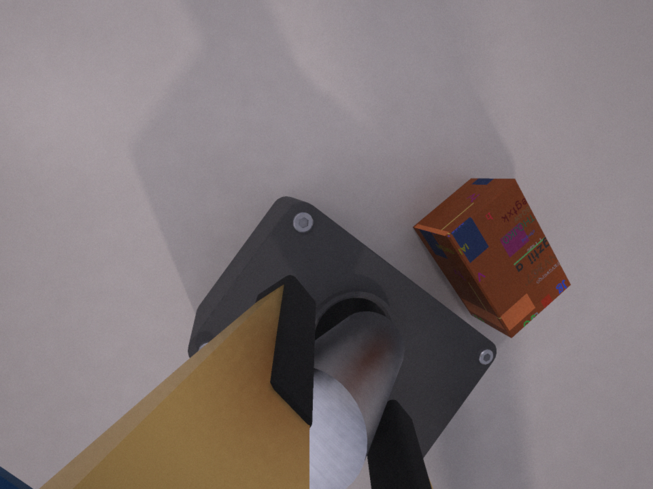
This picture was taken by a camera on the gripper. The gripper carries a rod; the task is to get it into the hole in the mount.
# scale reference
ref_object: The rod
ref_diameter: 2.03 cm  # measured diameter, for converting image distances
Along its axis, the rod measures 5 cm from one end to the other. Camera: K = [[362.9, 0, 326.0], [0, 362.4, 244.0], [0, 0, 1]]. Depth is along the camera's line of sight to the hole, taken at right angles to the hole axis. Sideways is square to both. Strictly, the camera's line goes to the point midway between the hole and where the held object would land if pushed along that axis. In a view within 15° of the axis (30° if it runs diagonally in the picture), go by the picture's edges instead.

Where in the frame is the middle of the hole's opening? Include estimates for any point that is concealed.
[353, 336]

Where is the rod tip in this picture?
[368, 346]

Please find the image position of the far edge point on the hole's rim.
[374, 363]

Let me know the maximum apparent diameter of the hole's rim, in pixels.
80

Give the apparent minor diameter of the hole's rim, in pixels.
69

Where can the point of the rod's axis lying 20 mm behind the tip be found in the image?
[350, 369]

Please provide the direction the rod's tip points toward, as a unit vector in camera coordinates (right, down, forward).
[0.31, 0.01, 0.95]

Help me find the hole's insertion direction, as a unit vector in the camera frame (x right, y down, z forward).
[-0.26, -0.18, 0.95]

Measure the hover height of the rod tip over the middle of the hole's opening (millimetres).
6.0

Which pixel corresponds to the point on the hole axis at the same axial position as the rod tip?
[360, 345]

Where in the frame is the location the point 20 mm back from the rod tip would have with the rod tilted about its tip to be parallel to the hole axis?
[399, 385]

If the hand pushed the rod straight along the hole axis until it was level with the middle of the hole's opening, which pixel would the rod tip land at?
[360, 338]

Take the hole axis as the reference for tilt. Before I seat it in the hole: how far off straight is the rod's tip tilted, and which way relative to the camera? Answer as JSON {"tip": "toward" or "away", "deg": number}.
{"tip": "away", "deg": 30}

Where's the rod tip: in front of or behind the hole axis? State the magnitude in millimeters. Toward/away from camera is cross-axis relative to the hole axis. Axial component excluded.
1.9 mm behind

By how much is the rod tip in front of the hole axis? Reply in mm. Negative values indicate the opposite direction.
-1.9

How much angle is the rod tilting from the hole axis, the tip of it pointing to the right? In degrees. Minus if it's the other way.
19
